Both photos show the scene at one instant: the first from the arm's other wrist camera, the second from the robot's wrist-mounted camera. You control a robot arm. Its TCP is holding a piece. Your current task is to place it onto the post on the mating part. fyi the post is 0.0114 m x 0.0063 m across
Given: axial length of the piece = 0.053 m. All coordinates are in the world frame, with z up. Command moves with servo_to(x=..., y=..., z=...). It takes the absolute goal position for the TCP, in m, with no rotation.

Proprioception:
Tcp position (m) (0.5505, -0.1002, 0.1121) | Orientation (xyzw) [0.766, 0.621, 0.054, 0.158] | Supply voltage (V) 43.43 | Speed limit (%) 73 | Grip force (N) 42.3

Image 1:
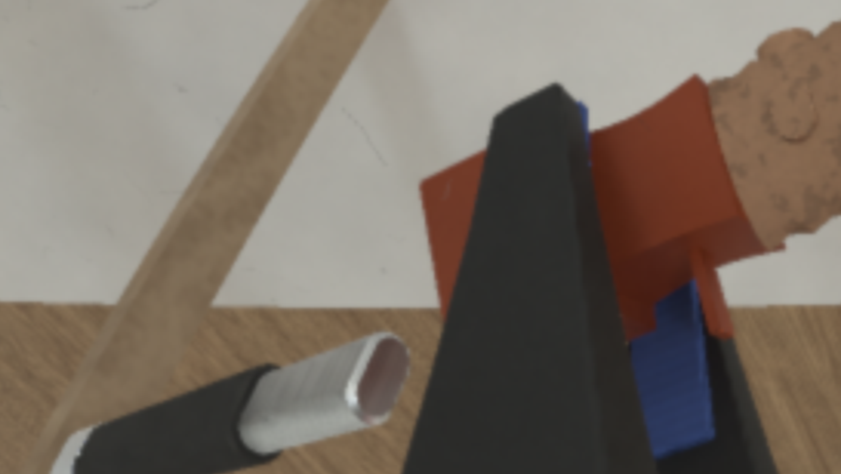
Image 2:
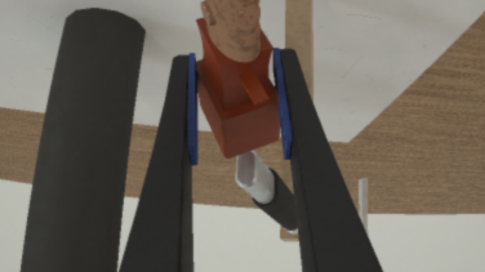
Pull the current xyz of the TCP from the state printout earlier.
(0.5505, -0.1002, 0.1121)
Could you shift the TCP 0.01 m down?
servo_to(x=0.5505, y=-0.1002, z=0.1021)
